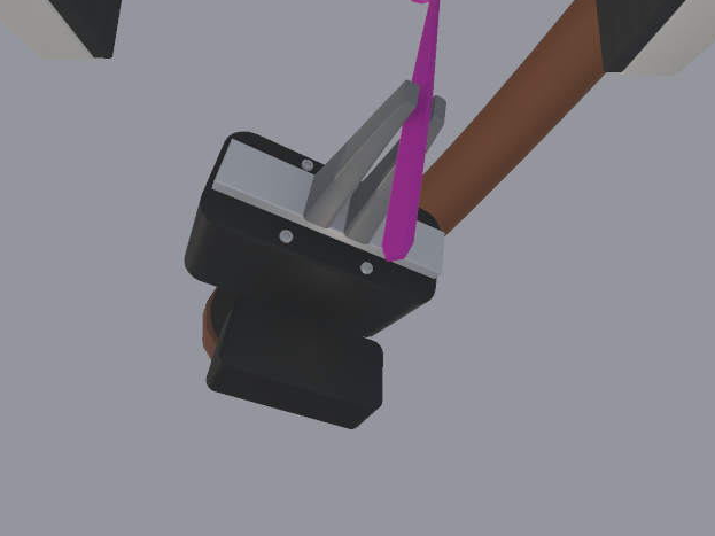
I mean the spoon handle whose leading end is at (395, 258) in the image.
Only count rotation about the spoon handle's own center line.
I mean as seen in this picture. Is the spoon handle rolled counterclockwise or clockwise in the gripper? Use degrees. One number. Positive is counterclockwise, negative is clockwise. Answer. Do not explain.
-29
